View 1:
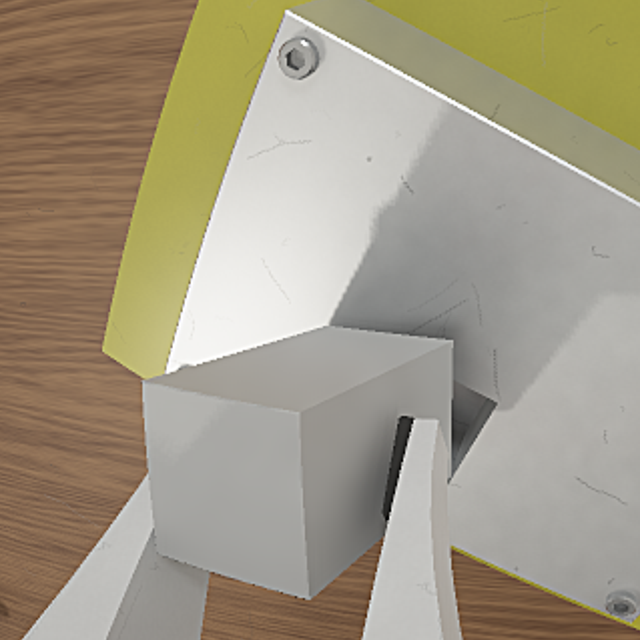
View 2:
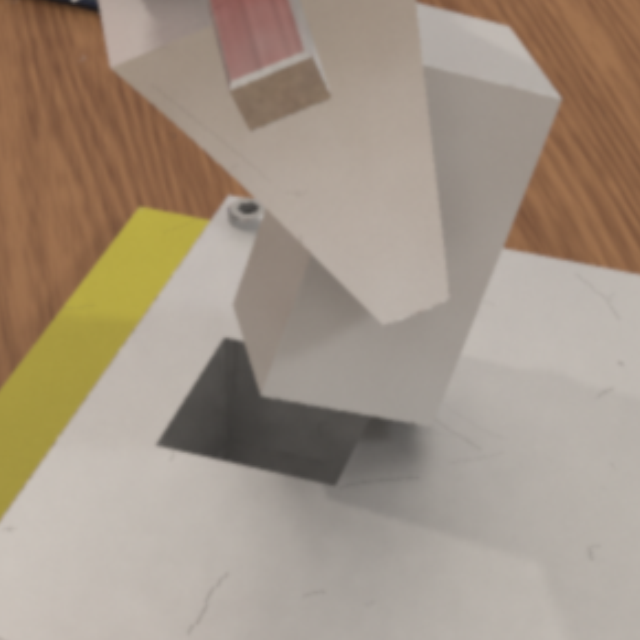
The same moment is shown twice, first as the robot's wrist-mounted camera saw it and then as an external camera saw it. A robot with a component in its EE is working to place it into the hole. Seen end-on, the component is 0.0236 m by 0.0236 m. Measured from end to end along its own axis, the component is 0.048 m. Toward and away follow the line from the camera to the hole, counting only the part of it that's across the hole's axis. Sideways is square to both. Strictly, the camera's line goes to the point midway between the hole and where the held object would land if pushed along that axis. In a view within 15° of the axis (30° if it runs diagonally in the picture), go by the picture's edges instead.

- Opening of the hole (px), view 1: [408, 418]
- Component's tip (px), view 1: [387, 400]
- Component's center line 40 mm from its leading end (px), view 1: [256, 471]
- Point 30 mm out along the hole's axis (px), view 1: [354, 529]
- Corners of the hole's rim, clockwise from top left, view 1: [370, 335], [498, 403], [443, 491], [326, 430]
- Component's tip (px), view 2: [329, 365]
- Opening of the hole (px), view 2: [277, 408]
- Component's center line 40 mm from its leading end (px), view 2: [428, 96]
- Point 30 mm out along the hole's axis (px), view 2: [275, 221]
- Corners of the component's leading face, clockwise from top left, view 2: [232, 305], [391, 337], [431, 427], [260, 396]
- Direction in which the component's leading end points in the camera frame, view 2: [-0.33, 0.87, 0.37]
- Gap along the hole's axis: 5.3 mm
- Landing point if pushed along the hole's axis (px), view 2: [329, 396]
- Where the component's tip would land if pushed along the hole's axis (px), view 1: [396, 383]
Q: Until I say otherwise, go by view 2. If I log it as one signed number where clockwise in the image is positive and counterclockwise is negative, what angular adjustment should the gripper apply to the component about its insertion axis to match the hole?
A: 29°
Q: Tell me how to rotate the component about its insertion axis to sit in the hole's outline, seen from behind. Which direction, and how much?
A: Clockwise, 29 degrees
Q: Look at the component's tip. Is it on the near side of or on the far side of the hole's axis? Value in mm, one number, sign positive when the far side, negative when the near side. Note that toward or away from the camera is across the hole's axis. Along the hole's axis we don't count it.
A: 2.4
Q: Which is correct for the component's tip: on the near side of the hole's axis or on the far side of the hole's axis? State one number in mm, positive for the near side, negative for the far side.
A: -2.4
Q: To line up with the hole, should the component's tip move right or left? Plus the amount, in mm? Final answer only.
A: Left, 7.0 mm
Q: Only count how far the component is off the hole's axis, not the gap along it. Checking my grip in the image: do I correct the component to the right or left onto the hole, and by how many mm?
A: Left, 7.0 mm
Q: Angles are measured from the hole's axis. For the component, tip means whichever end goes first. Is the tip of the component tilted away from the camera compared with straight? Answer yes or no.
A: no
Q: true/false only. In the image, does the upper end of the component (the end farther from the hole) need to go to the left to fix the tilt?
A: true
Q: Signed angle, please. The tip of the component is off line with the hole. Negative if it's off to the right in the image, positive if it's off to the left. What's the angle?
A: 18°
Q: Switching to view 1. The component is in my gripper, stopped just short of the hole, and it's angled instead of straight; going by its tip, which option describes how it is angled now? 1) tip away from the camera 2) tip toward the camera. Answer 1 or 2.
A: 1
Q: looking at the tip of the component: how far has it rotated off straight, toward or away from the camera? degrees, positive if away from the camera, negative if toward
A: +14°
